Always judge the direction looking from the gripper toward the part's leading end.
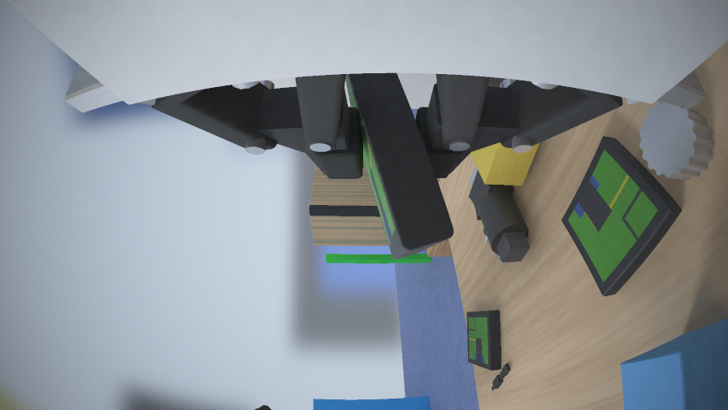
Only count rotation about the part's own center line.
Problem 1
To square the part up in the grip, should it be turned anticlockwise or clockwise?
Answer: Clockwise

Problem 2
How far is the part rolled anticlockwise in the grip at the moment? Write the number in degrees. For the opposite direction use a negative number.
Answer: 15.9

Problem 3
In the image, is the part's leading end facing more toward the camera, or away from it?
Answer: Away
